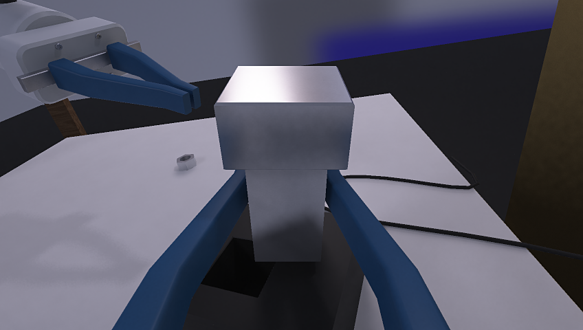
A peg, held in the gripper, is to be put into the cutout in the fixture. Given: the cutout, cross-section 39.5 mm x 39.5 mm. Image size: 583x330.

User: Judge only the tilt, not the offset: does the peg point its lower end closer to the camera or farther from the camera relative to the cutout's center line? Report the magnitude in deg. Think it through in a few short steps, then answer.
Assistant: Lower end at [288, 238]
50 mm back along its center line: [287, 172]
If it were straight, that would be at [273, 170]
The difference has a component of 4.9 px closer to the camera
At about 0.95 px/mm, that's 4.9 / 0.95 = 5.2 mm
Its rear end leans asin(5.2 / 50) = 6° that way, so its lower end points farther from the camera
Answer: 6° farther
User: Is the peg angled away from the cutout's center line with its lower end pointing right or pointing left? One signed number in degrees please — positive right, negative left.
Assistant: -7
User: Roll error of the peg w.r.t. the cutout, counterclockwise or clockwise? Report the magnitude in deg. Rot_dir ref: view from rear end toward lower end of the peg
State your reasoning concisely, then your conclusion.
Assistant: Across its lower end, its midline runs from [260, 238] to [316, 238]
Matched to the cutout, that would run from [262, 230] to [315, 245]
So it's rolled about 20° counterclockwise
Answer: 20° counterclockwise
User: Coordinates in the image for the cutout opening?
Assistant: [243, 263]
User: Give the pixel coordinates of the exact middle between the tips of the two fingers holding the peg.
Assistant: [287, 165]
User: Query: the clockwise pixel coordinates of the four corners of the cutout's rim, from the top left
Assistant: [233, 236], [284, 245], [257, 297], [199, 282]
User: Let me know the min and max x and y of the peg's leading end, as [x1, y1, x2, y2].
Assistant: [257, 218, 318, 261]
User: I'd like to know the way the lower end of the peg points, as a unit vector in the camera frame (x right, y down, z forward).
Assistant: [0.00, 0.84, 0.54]
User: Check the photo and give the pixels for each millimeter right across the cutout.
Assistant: 1.6
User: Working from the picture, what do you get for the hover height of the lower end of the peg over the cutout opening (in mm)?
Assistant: 9.9
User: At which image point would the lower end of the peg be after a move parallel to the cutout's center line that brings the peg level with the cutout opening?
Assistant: [290, 249]
